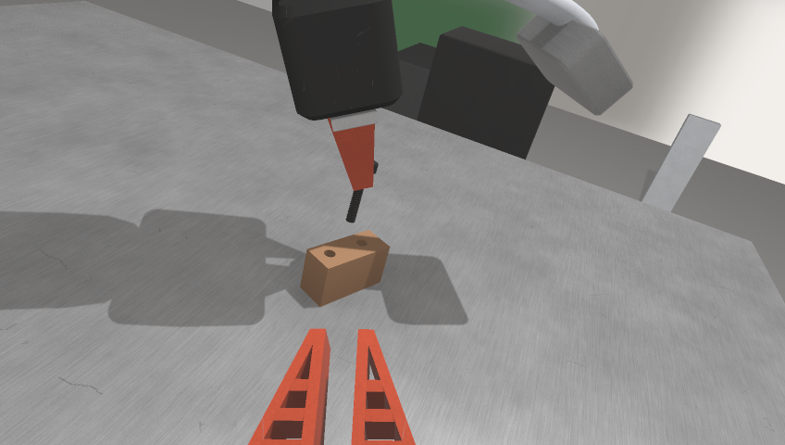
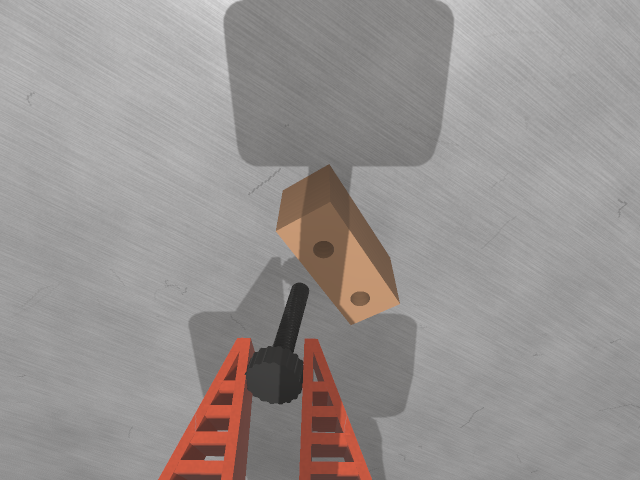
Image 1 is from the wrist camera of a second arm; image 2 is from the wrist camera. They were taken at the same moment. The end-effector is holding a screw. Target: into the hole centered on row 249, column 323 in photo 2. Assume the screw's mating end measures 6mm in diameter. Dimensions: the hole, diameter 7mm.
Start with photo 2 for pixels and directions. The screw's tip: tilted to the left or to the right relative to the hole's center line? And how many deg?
7.3° right
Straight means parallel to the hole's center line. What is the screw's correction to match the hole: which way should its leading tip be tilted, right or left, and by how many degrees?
Left, 7.3 degrees
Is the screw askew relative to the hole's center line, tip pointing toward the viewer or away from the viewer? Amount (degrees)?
4.2° away
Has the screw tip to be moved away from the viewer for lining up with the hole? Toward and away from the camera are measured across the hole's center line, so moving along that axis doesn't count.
no
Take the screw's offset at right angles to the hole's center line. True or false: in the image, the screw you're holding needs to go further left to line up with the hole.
False
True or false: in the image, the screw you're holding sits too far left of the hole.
True
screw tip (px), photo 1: x=350, y=220
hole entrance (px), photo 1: x=361, y=242
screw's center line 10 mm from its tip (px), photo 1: x=354, y=206
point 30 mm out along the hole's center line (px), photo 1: x=372, y=201
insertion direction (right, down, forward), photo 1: [-0.23, 0.84, 0.50]
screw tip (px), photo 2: x=300, y=289
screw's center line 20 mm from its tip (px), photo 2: x=288, y=331
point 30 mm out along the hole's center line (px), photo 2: x=323, y=312
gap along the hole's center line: 10.5 mm
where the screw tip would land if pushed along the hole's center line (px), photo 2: x=301, y=269
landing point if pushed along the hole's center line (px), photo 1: x=347, y=235
